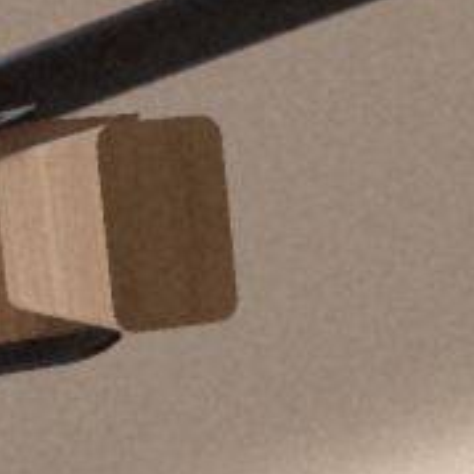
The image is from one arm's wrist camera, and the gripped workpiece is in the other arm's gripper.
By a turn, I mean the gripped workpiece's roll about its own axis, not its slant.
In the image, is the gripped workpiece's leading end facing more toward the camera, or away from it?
toward
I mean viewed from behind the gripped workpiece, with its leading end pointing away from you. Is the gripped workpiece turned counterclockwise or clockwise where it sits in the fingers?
counterclockwise
